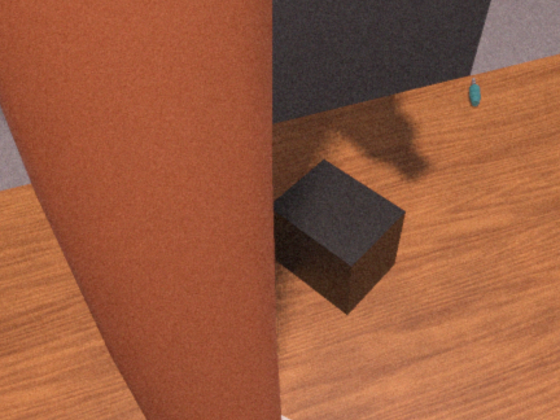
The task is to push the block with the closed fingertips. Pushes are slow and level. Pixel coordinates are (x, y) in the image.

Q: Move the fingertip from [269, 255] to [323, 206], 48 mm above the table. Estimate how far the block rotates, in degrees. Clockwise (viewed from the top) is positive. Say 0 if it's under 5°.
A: 35
